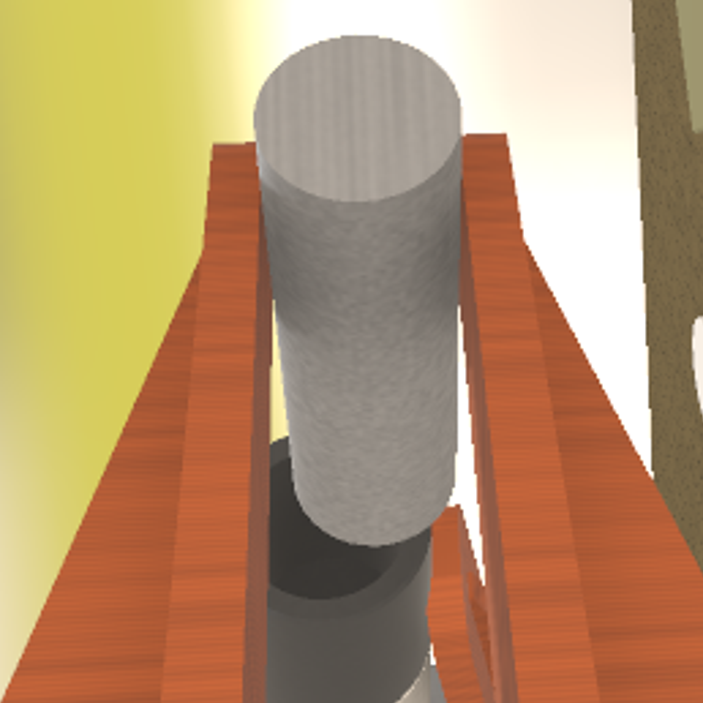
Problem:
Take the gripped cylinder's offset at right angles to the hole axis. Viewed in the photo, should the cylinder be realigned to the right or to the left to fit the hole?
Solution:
Left
